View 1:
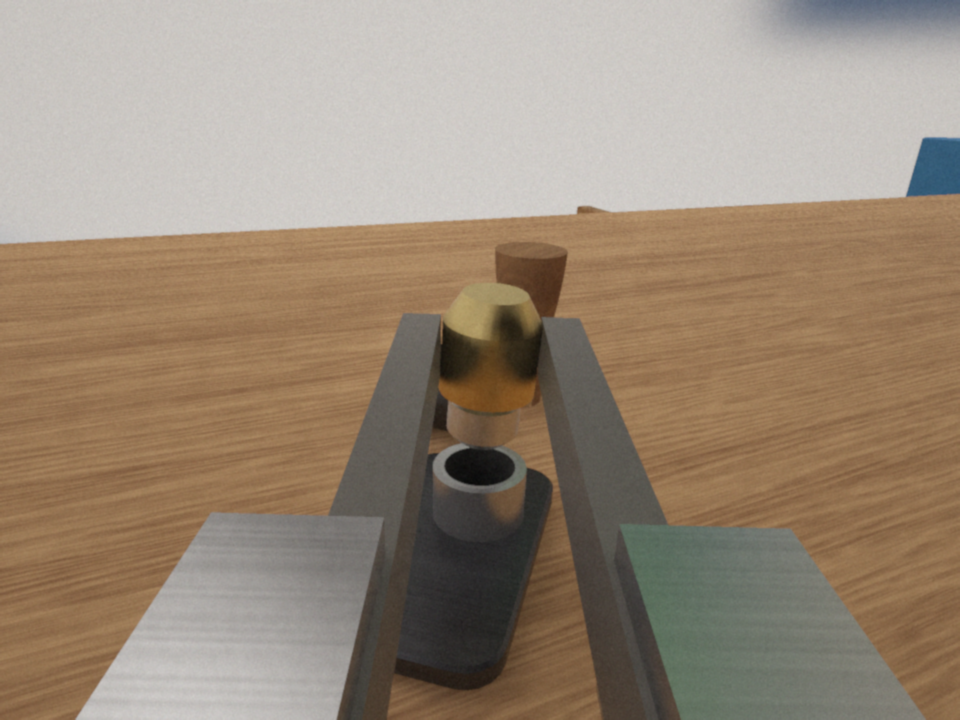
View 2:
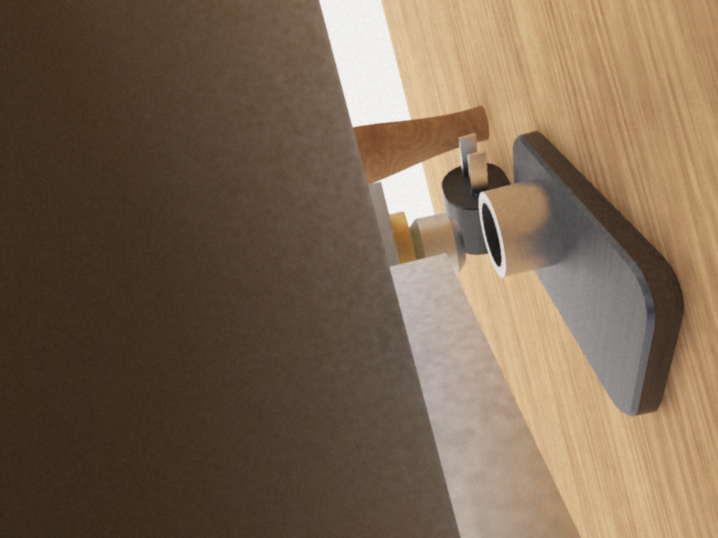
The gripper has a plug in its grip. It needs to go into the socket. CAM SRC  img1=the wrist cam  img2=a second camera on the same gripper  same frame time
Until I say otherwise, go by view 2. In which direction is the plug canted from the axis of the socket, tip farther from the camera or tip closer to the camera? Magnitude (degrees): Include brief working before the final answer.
If it were straight, the plug would be seen about 83° from end-on
It's seen about 80° from end-on
Its tail end leans 83 - 80 = 3° closer to the camera, so its tip points farther from the camera
So: farther, 3°
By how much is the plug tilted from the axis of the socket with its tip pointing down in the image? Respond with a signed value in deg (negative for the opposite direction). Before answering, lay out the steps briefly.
Tip at (460, 242)
10 mm back along its center line: (425, 249)
If it were straight, that would be at (425, 250)
The difference has a component of 1.5 px up in the image
At about 3.48 px/mm, that's 1.5 / 3.48 = 0.4 mm
Its tail end leans asin(0.4 / 10) = 2° that way, so its tip points down in the image
So: 2
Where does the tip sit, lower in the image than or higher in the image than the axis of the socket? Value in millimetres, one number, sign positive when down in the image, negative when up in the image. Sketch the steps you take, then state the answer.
Tip at (460, 242), socket at (491, 235)
Gap along the axis ≈ 9.0 mm
Pushed straight in, it lands at (491, 234)
Its miss has a component of 0.5 px up in the image
Scale that way ≈ 3.53 px/mm
Offset = 0.5 / 3.53 = 0.1 mm
So: -0.1
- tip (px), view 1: (481, 436)
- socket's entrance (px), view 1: (479, 465)
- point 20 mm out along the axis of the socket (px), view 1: (482, 398)
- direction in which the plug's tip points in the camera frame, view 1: [-0.09, 0.90, 0.42]
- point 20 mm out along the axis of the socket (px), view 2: (422, 252)
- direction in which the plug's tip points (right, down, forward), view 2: [0.98, -0.20, -0.05]
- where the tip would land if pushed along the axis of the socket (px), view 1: (480, 465)
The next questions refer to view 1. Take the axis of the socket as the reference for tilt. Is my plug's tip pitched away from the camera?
Yes.
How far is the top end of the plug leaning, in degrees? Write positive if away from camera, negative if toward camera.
-2°
